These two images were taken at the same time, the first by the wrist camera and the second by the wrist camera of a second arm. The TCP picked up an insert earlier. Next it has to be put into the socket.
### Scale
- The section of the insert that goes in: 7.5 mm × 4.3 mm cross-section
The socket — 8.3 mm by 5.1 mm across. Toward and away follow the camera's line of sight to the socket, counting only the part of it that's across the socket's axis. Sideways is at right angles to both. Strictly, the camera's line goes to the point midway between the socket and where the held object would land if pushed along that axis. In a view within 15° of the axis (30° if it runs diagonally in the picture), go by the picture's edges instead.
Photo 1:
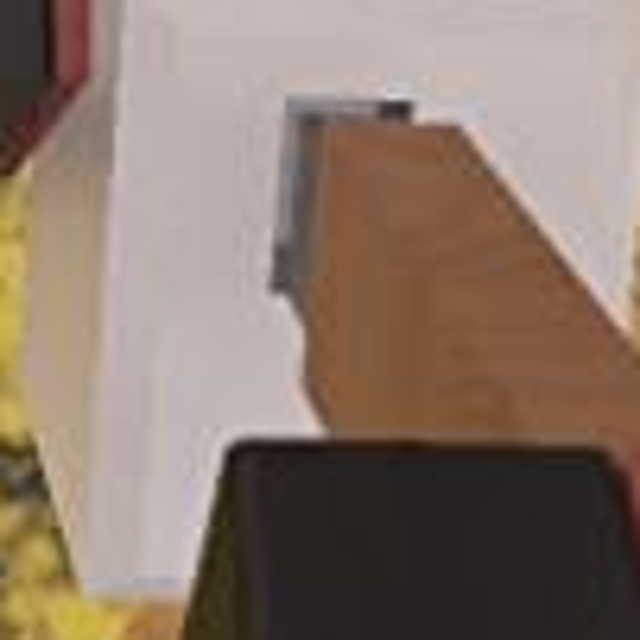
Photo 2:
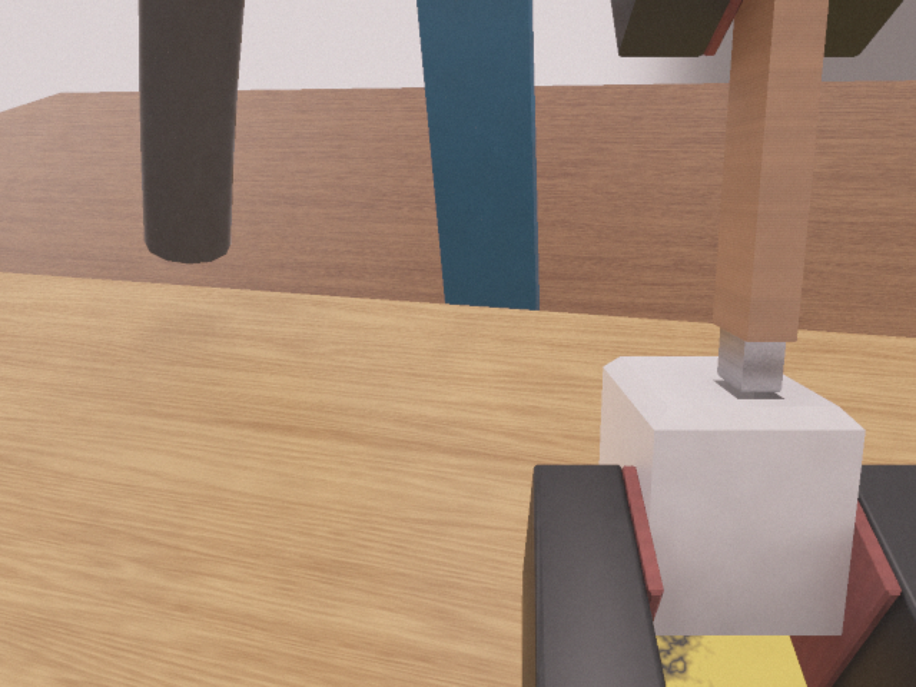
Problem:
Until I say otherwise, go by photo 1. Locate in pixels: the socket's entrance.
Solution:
(341, 197)

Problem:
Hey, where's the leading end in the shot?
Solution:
(344, 203)

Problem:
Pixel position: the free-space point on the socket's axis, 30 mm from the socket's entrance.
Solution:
(552, 529)

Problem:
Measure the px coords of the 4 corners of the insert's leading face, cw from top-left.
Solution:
(297, 110), (407, 114), (391, 295), (282, 291)

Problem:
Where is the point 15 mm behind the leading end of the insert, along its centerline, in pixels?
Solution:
(438, 349)

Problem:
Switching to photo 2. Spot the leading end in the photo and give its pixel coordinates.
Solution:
(747, 383)

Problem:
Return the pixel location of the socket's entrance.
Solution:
(747, 389)

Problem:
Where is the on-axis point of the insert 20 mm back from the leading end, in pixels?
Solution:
(762, 199)

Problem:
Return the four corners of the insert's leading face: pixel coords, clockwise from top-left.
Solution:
(716, 375), (753, 375), (781, 392), (740, 392)

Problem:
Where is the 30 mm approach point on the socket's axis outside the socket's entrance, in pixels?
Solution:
(770, 107)

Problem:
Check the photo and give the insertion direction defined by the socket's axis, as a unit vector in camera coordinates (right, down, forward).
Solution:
[0.00, 0.98, 0.20]

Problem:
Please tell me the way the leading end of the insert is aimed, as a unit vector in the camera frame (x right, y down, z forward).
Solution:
[0.00, 0.98, 0.20]

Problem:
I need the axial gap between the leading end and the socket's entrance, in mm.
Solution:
0.6

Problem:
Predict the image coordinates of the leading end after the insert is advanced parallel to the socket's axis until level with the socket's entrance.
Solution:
(747, 389)

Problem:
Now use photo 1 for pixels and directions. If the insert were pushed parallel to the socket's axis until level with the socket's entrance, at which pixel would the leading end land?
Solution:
(341, 197)

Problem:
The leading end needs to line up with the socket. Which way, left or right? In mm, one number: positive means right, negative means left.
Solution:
0.0
